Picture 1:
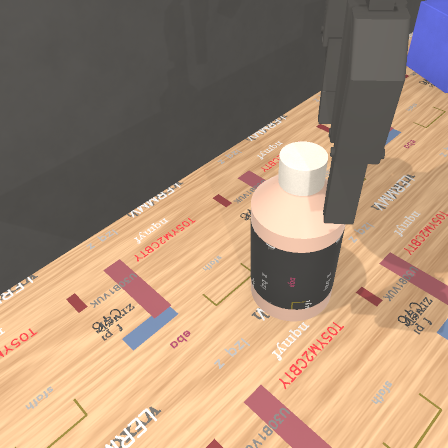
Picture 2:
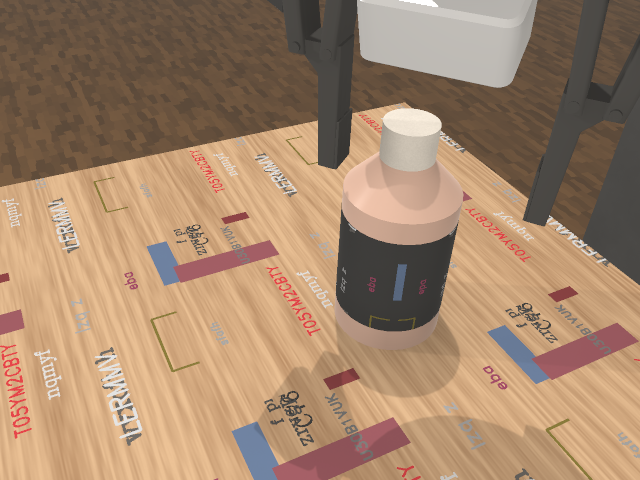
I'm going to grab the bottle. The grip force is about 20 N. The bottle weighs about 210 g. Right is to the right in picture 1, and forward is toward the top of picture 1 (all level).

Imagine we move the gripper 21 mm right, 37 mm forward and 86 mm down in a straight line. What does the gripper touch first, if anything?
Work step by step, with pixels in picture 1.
Path of the gripper's tip: [333, 163] to [338, 218]
Height above the table: 108 mm to 22 mm
After 16 mm, a finger hits the bottle at [326, 221].
Answer: The bottle
